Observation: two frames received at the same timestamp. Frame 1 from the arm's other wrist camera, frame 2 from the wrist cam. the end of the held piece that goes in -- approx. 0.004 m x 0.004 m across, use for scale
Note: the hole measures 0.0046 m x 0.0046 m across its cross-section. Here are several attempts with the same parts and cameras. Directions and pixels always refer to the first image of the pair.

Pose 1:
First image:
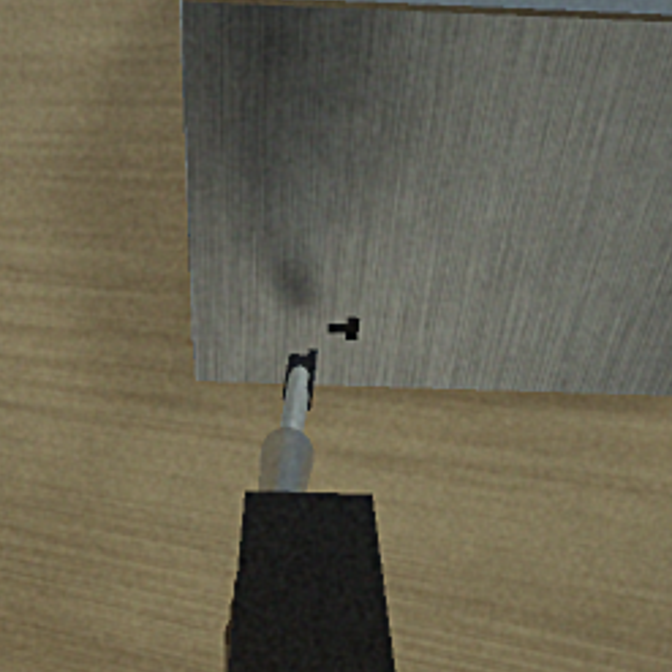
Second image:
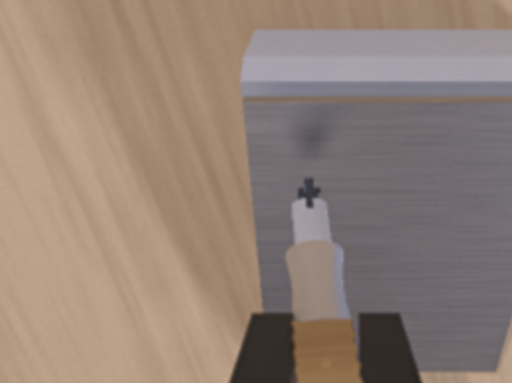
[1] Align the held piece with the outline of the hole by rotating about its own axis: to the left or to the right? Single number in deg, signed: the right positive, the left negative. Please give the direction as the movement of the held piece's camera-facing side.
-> 0.0
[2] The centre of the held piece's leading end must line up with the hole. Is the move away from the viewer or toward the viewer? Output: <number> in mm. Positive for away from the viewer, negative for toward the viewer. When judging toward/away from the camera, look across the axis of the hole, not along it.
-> 0.2
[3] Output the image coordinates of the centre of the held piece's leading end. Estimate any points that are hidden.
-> x=303, y=358

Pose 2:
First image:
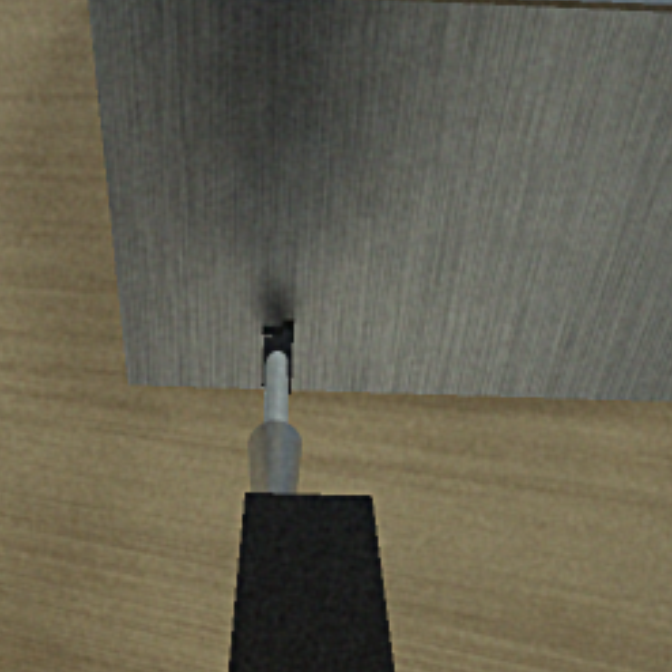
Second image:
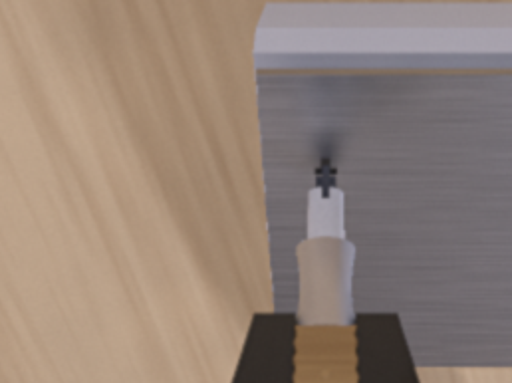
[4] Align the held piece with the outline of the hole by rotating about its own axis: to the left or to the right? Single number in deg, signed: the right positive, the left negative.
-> 0.0
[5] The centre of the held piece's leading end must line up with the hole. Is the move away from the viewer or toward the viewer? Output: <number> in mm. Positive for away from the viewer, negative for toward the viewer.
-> 0.0
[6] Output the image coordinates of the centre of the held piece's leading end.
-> x=277, y=339

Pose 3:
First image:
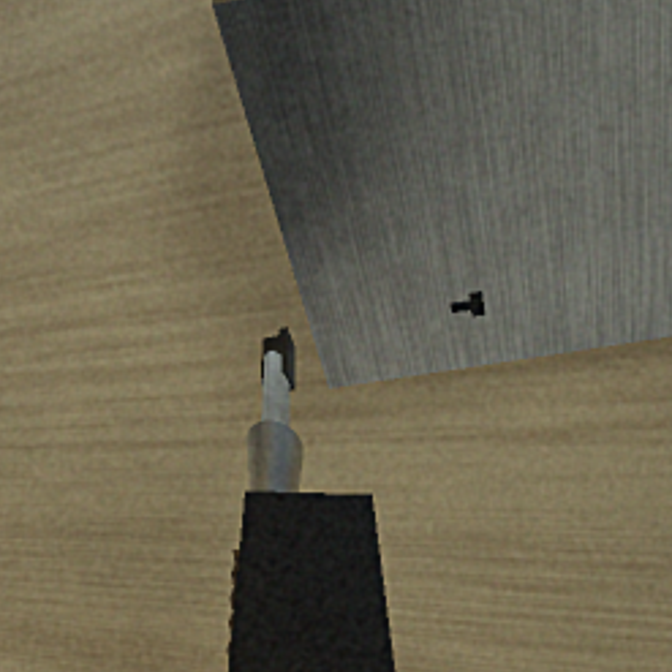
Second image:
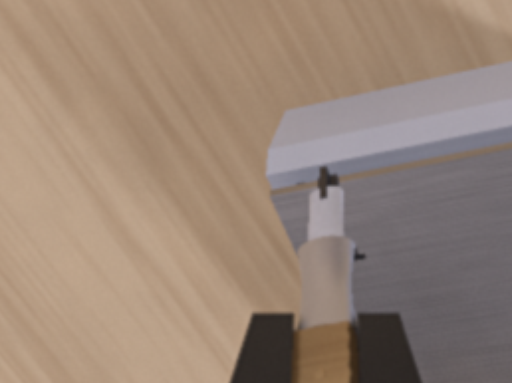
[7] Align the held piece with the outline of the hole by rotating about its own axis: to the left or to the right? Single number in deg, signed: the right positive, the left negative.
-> 3.3
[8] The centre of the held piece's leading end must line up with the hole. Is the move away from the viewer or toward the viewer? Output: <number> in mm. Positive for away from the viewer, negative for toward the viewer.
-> -2.5
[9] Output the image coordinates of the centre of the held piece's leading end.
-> x=277, y=339

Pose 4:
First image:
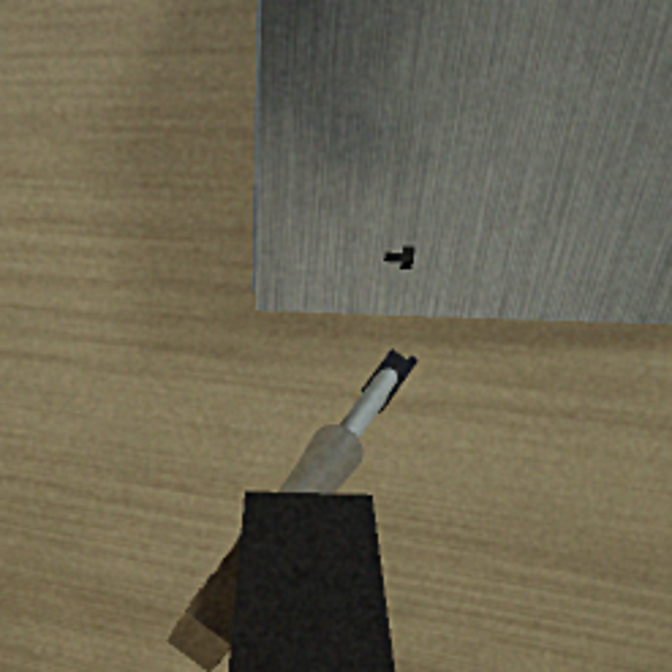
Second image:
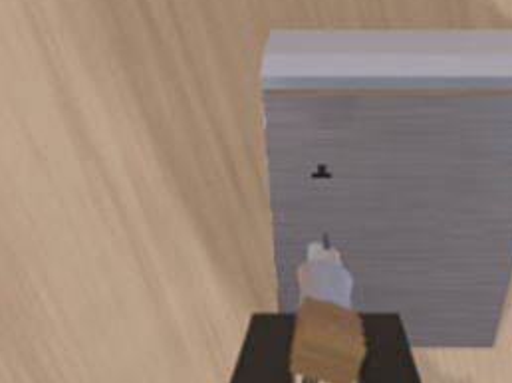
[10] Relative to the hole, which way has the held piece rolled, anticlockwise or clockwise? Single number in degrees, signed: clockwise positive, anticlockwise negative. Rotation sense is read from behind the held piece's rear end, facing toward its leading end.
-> 18.7
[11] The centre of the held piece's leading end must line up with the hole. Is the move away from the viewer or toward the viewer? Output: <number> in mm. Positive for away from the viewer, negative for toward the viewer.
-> 0.6
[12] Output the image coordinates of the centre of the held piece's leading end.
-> x=401, y=359
